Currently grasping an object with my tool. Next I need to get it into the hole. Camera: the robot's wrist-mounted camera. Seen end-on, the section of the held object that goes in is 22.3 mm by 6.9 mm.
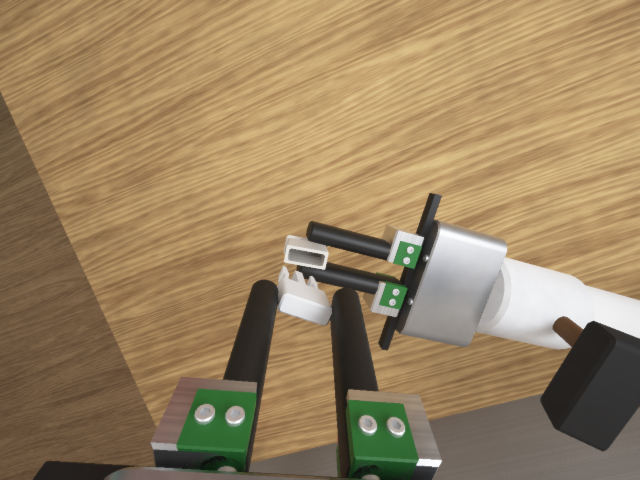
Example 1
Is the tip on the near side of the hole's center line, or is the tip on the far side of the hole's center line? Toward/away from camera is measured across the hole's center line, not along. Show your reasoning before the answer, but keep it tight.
Tip at (296, 276), hole at (306, 257)
Gap along the axis ≈ 16.0 mm
Pushed straight in, it lands at (296, 268)
Its miss has a component of 10.8 px to the far side
Scale that way ≈ 1.49 px/mm
Offset = 10.8 / 1.49 = 7.2 mm
=> far side

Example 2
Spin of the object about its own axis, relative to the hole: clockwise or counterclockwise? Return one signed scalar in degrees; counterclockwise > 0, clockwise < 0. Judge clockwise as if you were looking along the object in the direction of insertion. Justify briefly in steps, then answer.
Across its tip, its midline runs from (280, 270) to (311, 281)
Matched to the hole, that would run from (279, 274) to (312, 278)
So it's rolled about 12° clockwise
=> -12

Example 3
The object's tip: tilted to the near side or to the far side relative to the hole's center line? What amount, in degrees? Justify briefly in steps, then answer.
If it were straight, the object would be seen about 19° from end-on
It's seen about 22° from end-on
Its tail end leans 22 - 19 = 3° to the far side, so its tip points to the near side
=> near side, 3°

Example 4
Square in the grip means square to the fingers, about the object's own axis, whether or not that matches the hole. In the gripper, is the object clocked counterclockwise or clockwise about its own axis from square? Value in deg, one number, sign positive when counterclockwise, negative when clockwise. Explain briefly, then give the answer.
Across its tip, its midline runs from (280, 270) to (311, 281)
Square in the fingers, that would run from (279, 275) to (312, 277)
So it's rolled about 17° clockwise
=> -17

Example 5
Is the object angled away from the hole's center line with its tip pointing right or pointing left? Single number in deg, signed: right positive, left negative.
-7

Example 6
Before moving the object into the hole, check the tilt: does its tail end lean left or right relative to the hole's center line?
right
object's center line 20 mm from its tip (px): (300, 289)
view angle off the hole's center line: 15°
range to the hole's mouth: 20.5 cm
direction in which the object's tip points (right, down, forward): [-0.18, -0.24, 0.95]
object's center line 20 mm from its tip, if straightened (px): (295, 288)
